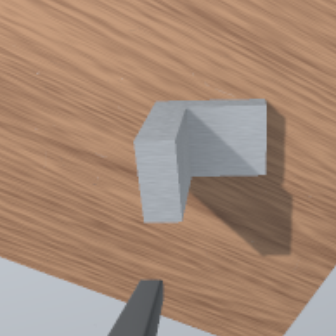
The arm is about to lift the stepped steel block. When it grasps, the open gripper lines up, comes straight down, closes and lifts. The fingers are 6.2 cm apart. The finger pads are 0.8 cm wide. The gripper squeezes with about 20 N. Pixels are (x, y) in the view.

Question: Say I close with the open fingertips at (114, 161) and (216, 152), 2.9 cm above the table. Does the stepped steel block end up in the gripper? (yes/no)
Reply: yes
